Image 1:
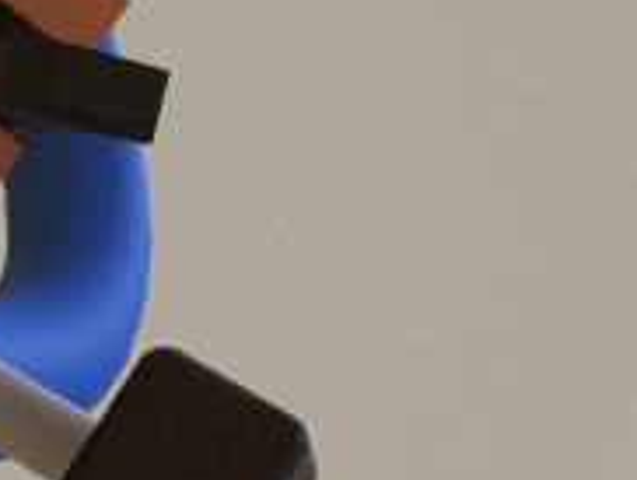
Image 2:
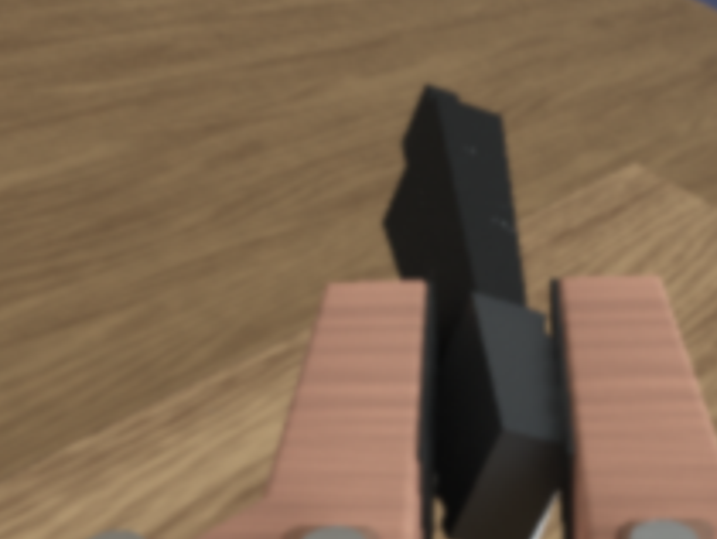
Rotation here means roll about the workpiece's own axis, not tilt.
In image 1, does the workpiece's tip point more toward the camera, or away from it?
toward

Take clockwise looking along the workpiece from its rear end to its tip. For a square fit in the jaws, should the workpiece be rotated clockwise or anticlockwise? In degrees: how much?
anticlockwise, 24°

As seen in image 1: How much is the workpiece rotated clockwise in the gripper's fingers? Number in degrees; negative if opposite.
-24
